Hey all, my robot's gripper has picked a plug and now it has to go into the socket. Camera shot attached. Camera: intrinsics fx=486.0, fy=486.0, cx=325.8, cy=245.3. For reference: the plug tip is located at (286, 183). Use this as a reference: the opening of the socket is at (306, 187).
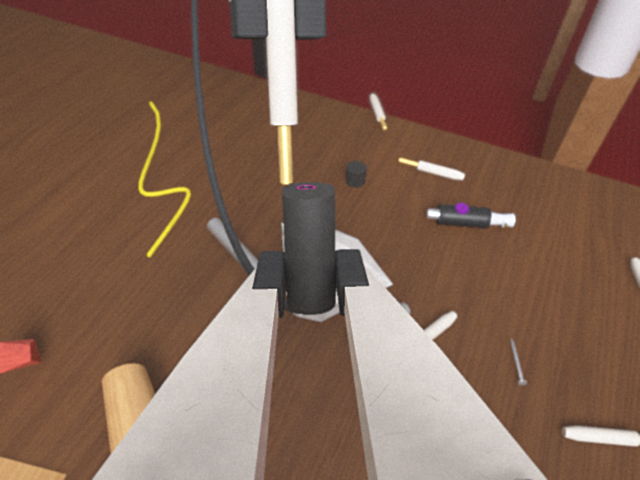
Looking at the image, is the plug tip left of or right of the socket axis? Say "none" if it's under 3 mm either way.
left

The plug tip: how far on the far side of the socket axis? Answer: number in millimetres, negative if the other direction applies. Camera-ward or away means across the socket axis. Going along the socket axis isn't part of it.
-2.8

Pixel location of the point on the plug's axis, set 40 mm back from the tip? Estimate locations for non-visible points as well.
(280, 42)

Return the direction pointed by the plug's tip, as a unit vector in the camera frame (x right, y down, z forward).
[0.01, 0.94, 0.34]

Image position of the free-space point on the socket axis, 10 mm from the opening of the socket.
(305, 155)

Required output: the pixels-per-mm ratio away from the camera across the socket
0.7

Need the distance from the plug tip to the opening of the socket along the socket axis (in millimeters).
1.9 mm

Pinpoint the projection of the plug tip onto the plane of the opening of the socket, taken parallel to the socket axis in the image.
(286, 189)

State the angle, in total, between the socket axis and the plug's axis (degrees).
0.0°
